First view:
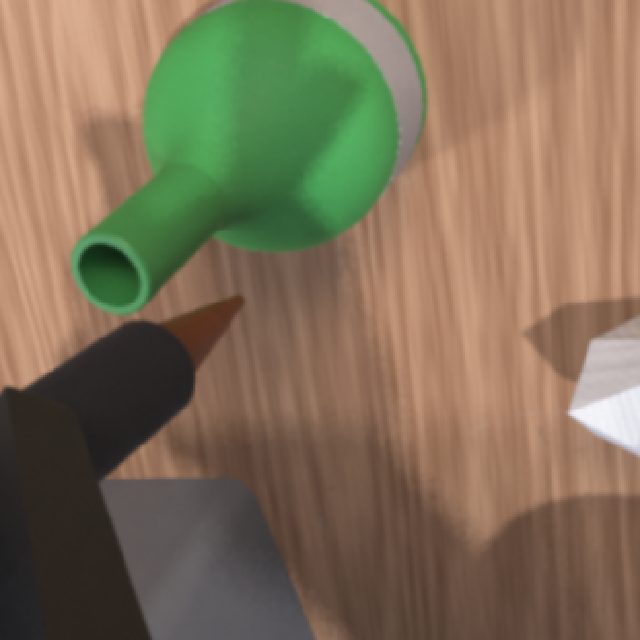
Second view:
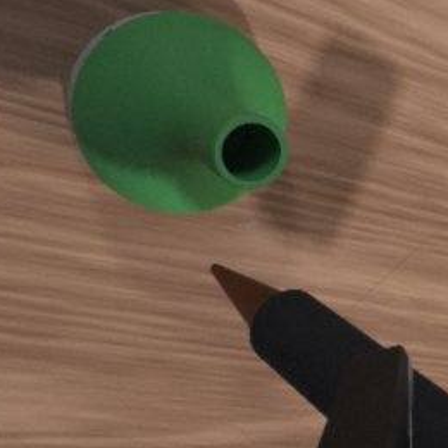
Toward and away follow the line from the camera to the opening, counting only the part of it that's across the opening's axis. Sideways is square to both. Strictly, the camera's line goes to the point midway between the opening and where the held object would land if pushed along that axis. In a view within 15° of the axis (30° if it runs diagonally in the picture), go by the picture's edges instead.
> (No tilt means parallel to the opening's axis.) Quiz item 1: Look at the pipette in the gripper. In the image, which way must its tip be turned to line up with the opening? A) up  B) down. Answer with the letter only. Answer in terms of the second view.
B
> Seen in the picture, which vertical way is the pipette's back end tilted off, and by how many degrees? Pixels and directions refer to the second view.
Down, 6°
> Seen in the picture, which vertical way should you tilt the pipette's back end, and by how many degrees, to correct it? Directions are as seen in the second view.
Up, 6°
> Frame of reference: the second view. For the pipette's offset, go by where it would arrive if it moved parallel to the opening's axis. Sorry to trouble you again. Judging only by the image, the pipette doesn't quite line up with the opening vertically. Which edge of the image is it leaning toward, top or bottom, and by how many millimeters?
Bottom, 22.9 mm
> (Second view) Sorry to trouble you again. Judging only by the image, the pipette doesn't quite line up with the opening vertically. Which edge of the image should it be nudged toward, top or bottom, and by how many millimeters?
Top, 22.9 mm
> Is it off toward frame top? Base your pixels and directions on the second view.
No
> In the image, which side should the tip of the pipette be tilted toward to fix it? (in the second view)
Right
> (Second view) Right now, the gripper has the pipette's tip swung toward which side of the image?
Left
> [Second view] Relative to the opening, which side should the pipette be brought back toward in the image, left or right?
Right
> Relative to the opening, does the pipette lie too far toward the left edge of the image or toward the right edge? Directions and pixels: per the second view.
It lies too far toward the left edge.
